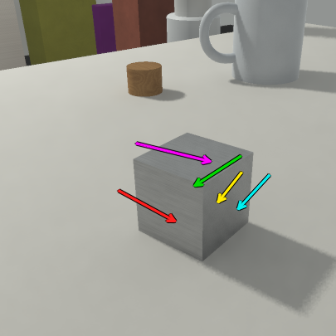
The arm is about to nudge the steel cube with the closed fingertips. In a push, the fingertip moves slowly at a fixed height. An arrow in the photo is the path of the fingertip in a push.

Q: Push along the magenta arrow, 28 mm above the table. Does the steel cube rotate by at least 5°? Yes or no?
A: Yes

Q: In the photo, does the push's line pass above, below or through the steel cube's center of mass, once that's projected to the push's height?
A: Above it

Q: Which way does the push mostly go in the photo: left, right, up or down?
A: right

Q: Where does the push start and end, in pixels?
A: From (136, 143) to (209, 161)
